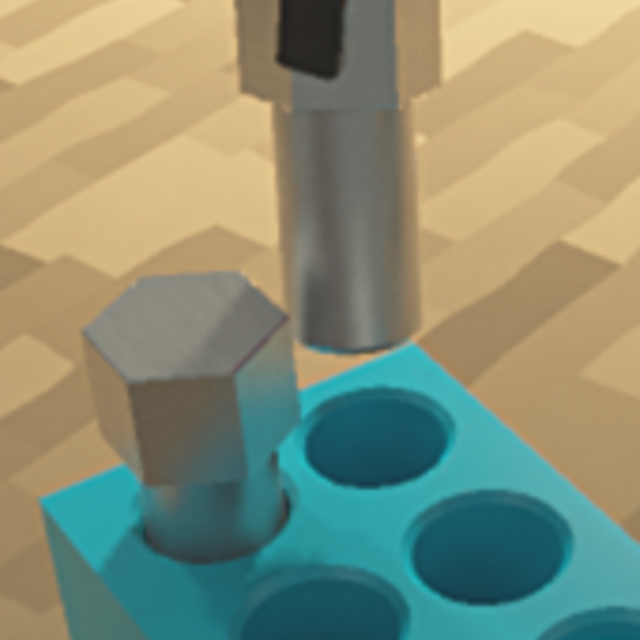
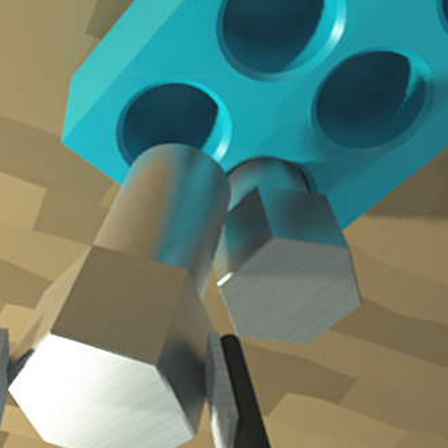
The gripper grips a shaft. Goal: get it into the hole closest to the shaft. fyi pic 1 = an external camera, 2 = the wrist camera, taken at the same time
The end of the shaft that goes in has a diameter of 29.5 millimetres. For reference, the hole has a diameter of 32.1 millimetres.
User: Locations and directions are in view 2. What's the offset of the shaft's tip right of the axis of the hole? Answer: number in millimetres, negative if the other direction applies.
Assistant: 0.1

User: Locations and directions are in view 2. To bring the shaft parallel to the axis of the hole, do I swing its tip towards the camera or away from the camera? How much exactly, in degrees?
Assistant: 1 deg away

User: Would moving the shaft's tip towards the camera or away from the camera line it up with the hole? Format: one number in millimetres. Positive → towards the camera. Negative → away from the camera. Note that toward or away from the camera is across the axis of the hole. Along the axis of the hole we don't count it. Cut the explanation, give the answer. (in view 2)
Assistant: 2.4

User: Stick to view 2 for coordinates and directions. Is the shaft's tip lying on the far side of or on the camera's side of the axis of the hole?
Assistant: Far side

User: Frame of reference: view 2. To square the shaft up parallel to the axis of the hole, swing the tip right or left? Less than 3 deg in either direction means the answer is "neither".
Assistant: Left

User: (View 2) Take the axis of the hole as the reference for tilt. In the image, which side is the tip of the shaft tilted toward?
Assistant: Right
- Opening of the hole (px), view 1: (375, 436)
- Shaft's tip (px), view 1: (354, 334)
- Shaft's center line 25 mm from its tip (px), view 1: (348, 222)
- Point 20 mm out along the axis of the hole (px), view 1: (368, 364)
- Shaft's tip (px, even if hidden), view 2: (179, 185)
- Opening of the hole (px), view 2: (173, 133)
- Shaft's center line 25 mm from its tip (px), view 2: (159, 238)
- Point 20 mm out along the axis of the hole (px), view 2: (177, 164)
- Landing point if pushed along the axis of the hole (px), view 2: (174, 140)
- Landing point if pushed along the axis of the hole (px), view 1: (364, 435)

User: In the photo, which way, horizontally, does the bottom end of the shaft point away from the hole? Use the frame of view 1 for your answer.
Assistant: Left

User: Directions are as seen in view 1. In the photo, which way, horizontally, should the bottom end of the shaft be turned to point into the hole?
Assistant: Right

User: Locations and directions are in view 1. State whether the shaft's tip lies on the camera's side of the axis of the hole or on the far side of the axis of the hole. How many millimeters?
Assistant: 0.5 mm to the far side

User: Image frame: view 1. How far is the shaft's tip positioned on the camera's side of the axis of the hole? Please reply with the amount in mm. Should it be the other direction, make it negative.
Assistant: -0.5
